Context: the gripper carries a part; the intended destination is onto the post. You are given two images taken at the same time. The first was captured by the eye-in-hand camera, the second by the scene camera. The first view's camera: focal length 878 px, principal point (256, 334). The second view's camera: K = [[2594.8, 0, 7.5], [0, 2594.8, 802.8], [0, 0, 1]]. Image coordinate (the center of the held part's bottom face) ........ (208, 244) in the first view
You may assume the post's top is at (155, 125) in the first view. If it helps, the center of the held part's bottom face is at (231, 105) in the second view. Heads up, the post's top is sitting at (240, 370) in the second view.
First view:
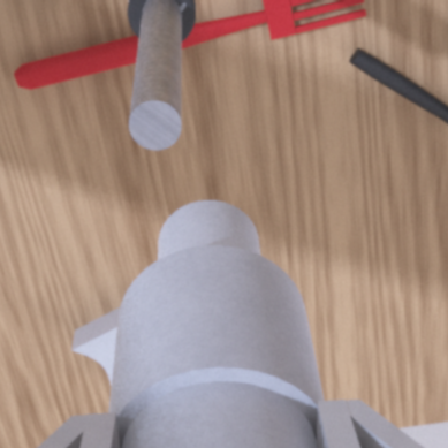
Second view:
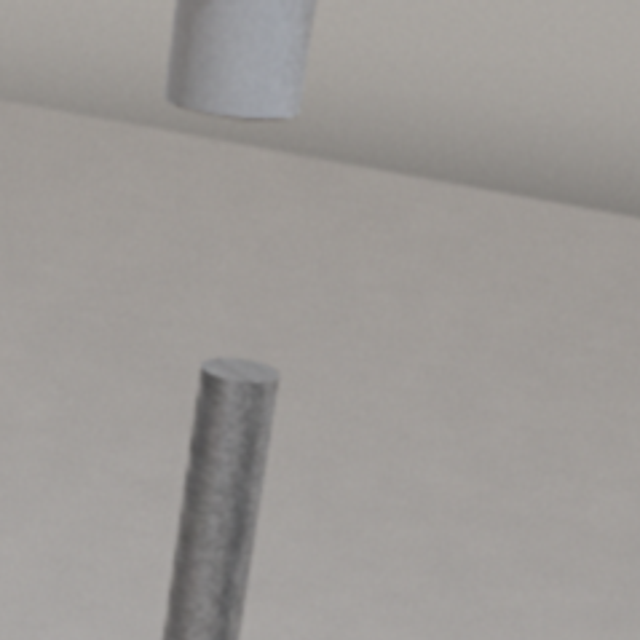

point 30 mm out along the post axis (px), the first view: (149, 221)
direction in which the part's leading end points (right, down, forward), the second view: [-0.10, 0.89, 0.44]
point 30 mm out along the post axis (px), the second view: (285, 60)
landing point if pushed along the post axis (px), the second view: (198, 339)
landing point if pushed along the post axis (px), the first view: (204, 168)
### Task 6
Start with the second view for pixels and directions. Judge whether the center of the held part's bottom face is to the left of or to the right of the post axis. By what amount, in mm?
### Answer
left, 4.5 mm
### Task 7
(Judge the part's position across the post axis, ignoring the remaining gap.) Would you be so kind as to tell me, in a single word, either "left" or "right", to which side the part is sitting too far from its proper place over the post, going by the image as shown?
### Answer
left
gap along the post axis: 23.6 mm
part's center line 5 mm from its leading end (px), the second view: (238, 53)
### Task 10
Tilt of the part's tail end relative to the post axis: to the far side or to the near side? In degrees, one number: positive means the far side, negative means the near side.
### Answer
0
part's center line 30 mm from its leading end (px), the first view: (216, 385)
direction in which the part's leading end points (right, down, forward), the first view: [-0.07, -0.59, 0.81]
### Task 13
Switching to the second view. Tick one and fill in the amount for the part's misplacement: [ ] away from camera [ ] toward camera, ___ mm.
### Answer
Away from camera, 9.1 mm
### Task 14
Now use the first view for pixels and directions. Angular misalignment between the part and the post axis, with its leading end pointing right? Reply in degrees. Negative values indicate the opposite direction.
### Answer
0
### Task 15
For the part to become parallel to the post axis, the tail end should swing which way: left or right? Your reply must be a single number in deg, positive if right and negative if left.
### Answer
0
